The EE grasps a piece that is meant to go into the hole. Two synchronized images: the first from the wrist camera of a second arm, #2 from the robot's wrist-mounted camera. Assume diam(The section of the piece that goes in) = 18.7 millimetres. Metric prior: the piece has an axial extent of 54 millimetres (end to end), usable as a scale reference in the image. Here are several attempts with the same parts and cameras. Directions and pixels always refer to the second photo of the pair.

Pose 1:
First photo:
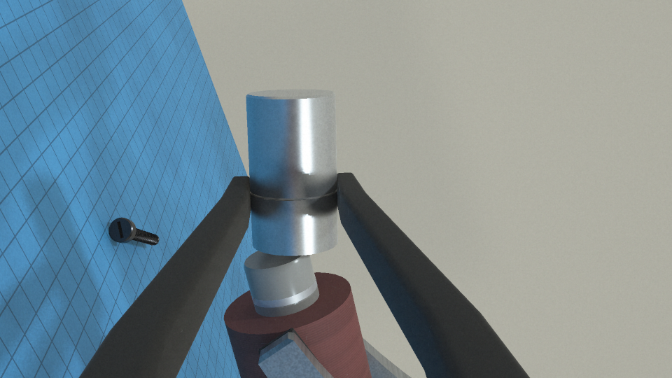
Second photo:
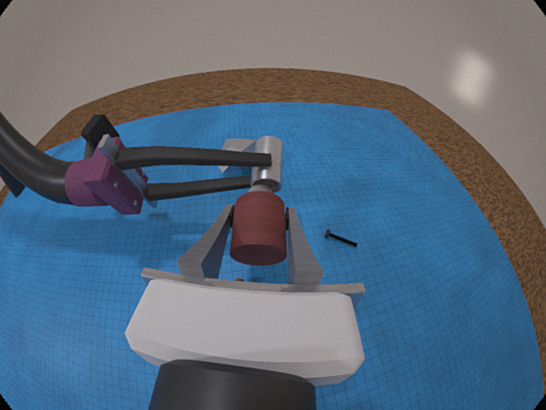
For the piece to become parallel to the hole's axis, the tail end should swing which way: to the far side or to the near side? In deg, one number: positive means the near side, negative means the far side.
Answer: -12
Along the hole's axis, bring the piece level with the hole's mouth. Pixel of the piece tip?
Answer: x=260, y=189

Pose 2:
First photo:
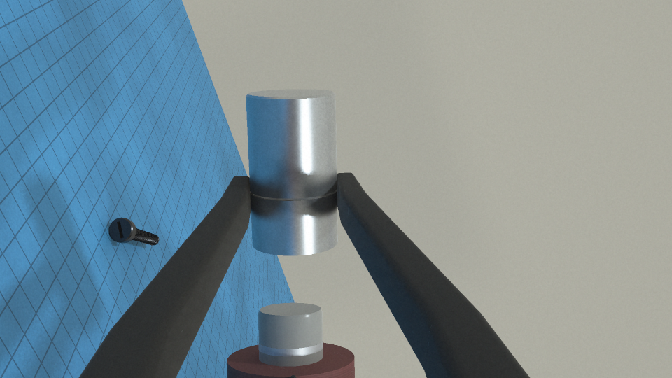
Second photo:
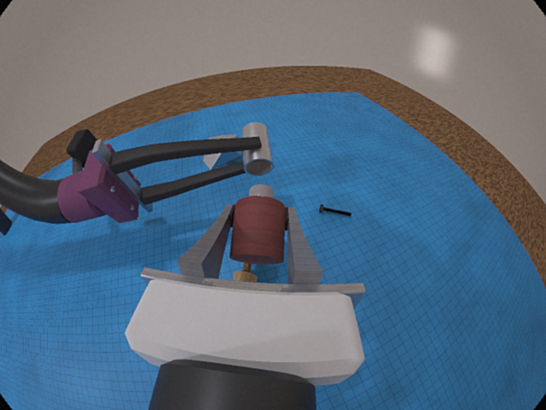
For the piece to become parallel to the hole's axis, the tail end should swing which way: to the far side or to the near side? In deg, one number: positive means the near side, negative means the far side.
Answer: 0
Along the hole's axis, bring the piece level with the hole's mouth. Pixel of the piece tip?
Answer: x=259, y=169
